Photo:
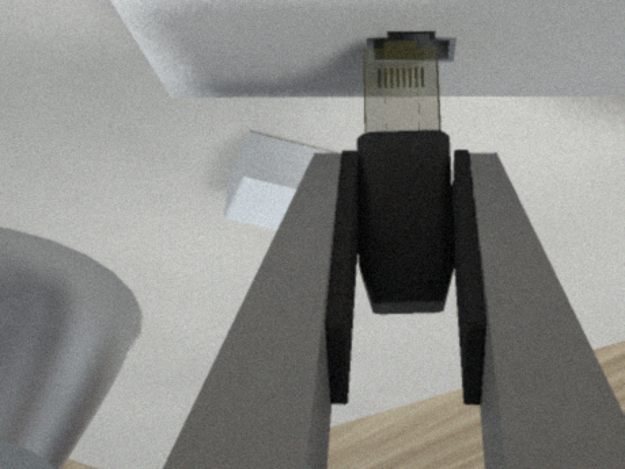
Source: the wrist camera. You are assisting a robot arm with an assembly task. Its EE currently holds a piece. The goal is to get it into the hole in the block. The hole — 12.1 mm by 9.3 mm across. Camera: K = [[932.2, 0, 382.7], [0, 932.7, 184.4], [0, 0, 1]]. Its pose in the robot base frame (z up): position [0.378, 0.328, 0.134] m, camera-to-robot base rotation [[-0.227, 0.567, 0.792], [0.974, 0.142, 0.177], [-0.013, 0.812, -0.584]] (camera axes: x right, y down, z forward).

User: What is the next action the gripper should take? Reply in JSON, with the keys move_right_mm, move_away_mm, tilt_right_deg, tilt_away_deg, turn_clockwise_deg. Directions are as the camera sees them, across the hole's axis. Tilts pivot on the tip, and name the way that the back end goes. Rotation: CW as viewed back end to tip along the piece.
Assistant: {"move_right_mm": 1.8, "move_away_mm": 1.2, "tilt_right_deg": -2, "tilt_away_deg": 2, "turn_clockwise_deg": 0}
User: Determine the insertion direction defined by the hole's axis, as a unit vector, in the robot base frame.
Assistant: [-0.31, -0.08, -0.95]
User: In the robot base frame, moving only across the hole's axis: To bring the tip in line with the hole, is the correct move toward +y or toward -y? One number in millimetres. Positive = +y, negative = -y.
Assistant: 2
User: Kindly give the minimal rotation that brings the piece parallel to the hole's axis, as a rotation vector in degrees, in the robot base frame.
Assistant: [1, 2, -1]
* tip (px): [400, 56]
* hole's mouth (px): [411, 49]
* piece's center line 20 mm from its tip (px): [404, 174]
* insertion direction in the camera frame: [0.01, -0.96, 0.30]
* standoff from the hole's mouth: 2 mm
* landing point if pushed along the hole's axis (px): [400, 46]
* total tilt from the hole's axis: 2°
